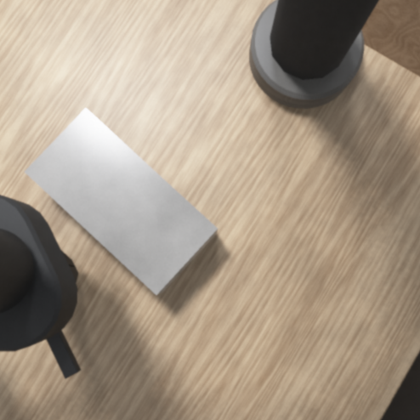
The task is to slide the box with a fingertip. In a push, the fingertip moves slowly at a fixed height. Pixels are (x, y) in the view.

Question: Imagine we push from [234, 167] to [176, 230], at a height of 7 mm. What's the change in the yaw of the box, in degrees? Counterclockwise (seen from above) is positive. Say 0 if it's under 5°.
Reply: -20
